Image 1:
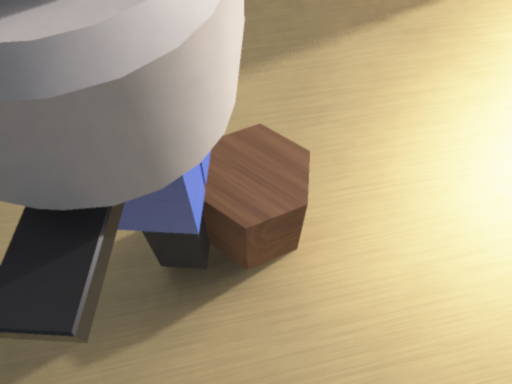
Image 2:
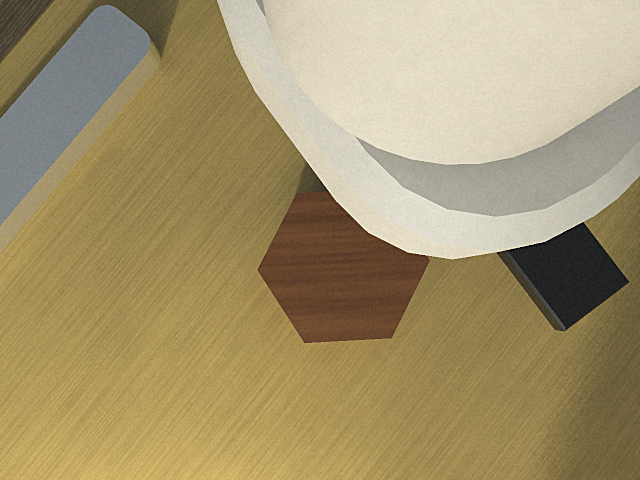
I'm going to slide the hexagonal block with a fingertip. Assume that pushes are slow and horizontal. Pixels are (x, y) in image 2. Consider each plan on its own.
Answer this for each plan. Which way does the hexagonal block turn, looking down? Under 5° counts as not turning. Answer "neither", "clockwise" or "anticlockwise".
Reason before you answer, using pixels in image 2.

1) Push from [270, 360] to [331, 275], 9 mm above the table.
Center of mass: [341, 267]
Looking along the push, its line passes 1 mm left of the center of mass.
That leaves almost no lever to turn it.
Answer: neither

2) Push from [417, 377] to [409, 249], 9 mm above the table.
Center of mass: [341, 267]
Looking along the push, its line passes 25 mm right of the center of mass.
Pushing on the right turns it counterclockwise.
Answer: anticlockwise

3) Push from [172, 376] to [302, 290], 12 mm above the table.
Center of mass: [341, 267]
Looking along the push, its line passes 1 mm left of the center of mass.
That leaves almost no lever to turn it.
Answer: neither
